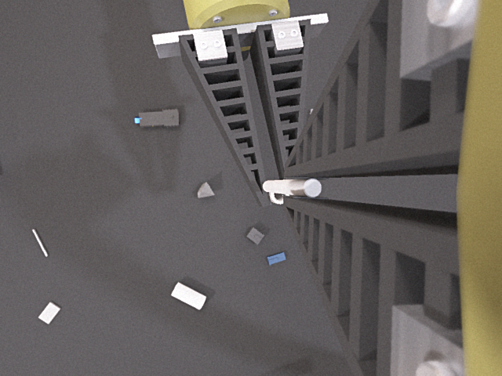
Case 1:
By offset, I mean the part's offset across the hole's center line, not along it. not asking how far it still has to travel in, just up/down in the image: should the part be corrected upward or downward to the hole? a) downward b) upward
a
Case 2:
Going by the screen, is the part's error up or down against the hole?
The error is up on the screen.
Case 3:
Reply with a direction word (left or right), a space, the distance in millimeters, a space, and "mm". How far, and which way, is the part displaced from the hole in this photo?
left 8.4 mm
